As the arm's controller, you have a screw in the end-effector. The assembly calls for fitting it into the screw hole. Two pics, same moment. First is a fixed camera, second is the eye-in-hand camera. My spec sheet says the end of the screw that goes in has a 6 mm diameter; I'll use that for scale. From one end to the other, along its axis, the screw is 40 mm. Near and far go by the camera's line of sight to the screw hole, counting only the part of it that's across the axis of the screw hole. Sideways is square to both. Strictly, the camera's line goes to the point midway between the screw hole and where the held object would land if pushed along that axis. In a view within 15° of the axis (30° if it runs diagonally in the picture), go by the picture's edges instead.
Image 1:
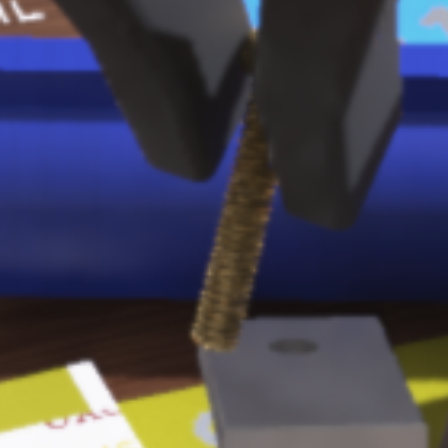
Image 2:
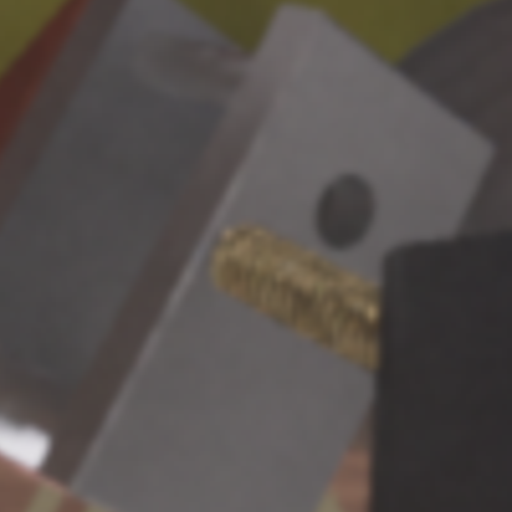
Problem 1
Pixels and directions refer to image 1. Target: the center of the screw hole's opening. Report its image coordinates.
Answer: (293, 346)
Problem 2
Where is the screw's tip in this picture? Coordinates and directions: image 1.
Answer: (214, 342)
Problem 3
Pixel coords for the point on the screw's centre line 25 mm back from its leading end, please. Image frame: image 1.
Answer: (259, 155)
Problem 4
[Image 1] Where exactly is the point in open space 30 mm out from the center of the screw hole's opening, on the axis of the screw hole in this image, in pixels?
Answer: (295, 117)
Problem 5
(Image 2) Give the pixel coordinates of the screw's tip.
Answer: (237, 255)
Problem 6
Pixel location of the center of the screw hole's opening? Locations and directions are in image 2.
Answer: (345, 212)
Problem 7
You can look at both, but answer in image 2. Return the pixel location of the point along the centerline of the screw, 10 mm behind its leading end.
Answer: (334, 307)
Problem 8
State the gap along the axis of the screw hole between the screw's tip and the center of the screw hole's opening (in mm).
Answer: 3.5 mm
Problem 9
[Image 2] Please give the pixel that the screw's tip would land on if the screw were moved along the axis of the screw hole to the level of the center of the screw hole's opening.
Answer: (209, 246)
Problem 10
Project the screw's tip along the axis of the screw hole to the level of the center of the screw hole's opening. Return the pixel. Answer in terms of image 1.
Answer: (214, 368)
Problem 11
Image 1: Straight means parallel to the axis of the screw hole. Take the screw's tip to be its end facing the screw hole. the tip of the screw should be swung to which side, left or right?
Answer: right
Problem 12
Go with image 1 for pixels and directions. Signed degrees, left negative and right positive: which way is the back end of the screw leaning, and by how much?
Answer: +12°
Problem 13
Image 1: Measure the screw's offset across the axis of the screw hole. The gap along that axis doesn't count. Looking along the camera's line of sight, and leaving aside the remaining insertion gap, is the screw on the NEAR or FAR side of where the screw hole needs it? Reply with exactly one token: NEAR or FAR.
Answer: NEAR
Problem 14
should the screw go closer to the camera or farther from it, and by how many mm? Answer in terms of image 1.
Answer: farther from the camera, 9.2 mm
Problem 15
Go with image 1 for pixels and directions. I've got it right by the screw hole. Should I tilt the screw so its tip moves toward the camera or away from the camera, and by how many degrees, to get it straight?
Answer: Tip toward the camera, 5°
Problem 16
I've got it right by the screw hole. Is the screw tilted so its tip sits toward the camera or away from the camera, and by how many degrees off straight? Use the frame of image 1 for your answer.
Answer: Tip away from the camera, 5°
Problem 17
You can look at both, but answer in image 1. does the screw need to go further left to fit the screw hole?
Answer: no
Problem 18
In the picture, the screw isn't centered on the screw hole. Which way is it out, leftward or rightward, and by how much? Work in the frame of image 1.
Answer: Leftward, 10.0 mm
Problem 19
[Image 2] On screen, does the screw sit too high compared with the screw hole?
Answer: No
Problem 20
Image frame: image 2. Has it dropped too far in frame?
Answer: Yes
